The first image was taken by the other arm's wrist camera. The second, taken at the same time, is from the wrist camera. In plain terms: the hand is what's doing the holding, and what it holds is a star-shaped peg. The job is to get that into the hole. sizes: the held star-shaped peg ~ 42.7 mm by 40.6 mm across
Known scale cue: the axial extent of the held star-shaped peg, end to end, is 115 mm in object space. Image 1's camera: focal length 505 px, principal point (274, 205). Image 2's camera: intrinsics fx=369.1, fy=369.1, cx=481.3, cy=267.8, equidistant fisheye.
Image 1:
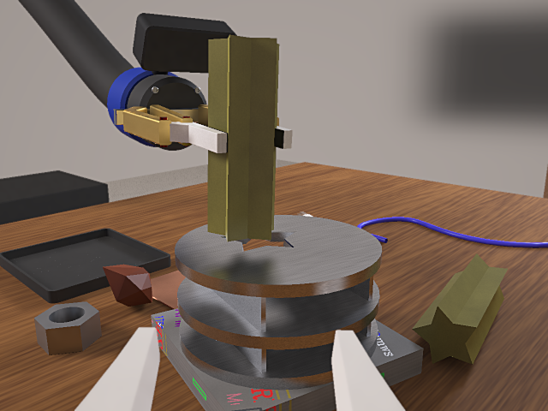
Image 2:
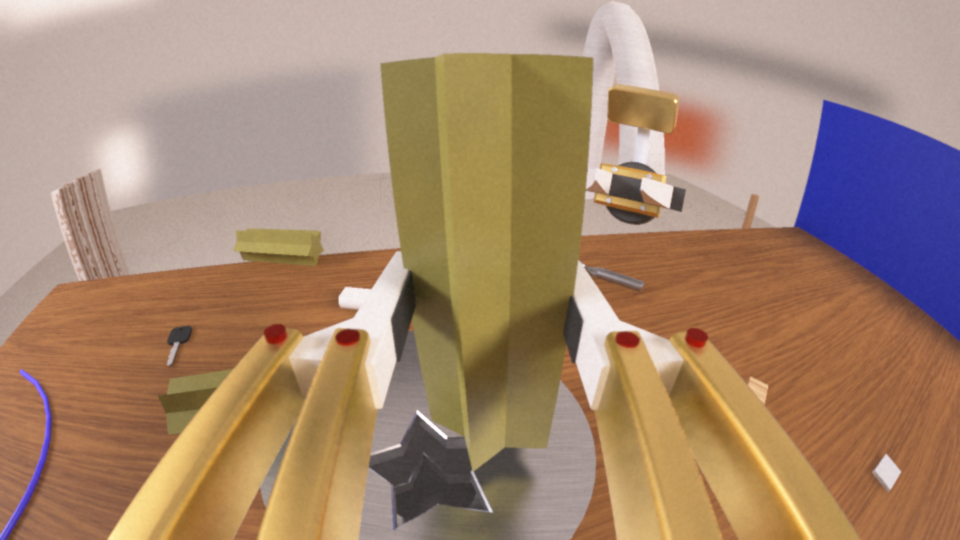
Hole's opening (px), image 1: (261, 238)
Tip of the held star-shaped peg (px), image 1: (243, 233)
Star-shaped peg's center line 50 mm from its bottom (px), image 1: (244, 152)
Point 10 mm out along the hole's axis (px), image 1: (261, 223)
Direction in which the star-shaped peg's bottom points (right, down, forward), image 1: [-0.03, 0.98, 0.19]
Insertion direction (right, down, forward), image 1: [0.00, 0.97, 0.26]
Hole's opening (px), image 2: (429, 467)
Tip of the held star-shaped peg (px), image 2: (492, 420)
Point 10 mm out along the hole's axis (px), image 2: (427, 453)
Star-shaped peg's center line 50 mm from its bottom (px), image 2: (492, 313)
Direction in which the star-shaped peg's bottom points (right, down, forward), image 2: [0.02, 0.85, 0.52]
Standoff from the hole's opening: 11 mm
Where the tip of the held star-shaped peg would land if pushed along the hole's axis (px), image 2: (491, 437)
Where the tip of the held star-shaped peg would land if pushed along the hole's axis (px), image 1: (243, 250)

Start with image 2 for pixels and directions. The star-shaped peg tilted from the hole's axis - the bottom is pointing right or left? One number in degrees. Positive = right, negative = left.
4

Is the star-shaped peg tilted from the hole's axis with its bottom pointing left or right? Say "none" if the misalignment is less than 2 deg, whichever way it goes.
Right

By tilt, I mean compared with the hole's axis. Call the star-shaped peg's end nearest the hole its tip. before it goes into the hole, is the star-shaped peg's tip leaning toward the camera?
no

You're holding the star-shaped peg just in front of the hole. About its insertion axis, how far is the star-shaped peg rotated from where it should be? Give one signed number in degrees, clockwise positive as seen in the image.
-2°

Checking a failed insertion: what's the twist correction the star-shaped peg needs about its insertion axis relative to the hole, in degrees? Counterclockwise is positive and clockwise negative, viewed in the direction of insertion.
-2°

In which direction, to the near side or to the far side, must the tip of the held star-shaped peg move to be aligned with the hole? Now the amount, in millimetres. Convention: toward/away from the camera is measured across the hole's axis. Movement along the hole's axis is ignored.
Near side, 14 mm
